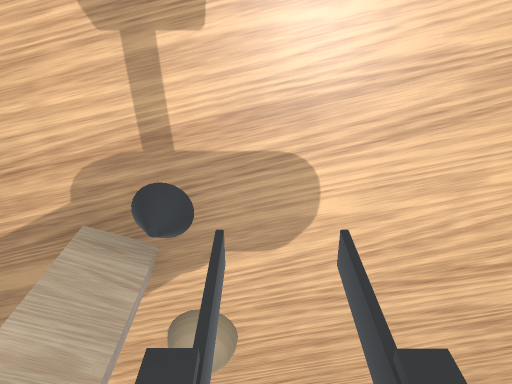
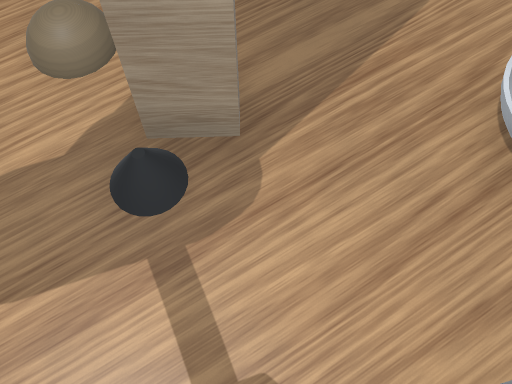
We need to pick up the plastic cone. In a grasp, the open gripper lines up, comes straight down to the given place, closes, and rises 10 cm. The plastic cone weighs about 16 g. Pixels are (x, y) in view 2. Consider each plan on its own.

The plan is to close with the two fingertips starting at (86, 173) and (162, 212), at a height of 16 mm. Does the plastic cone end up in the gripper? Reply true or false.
false

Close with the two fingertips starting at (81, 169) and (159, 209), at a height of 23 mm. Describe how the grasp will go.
The fingers miss it, and close on air.

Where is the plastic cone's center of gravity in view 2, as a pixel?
(146, 173)
